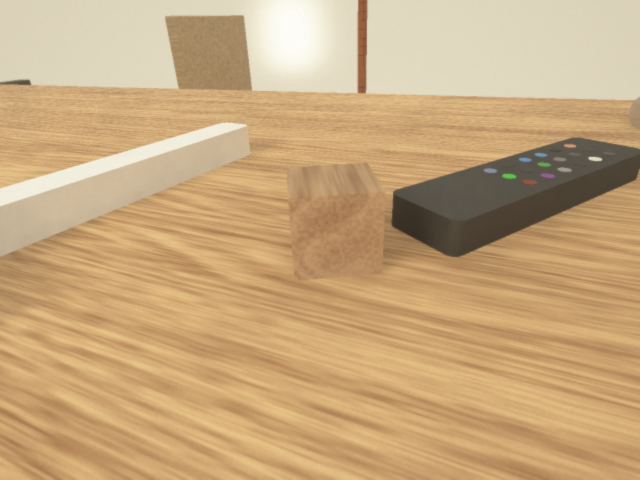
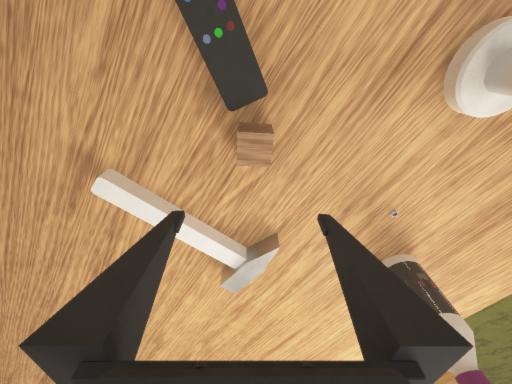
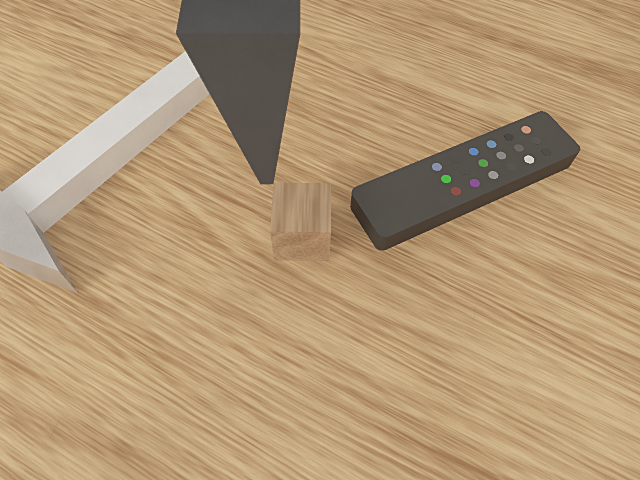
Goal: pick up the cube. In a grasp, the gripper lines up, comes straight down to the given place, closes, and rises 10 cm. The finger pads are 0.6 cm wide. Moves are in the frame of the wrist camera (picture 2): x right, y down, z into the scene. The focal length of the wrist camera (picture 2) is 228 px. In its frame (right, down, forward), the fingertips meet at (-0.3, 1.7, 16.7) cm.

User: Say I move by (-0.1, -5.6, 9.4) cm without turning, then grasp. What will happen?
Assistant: It's held firmly, and lifts cleanly.

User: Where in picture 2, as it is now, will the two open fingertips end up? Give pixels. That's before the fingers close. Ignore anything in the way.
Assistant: (209, 156) and (294, 159)
